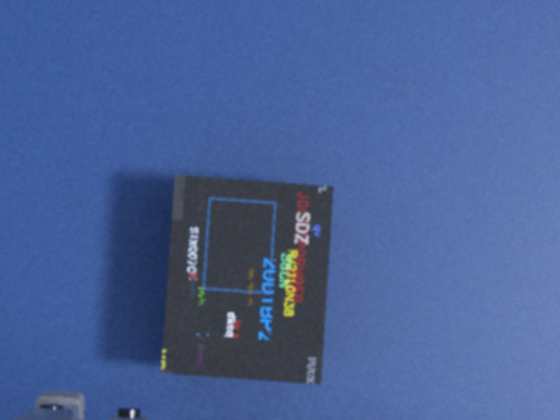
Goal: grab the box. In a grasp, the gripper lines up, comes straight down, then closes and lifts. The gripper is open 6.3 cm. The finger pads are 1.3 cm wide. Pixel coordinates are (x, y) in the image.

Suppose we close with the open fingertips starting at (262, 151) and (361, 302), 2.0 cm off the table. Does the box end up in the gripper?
No.
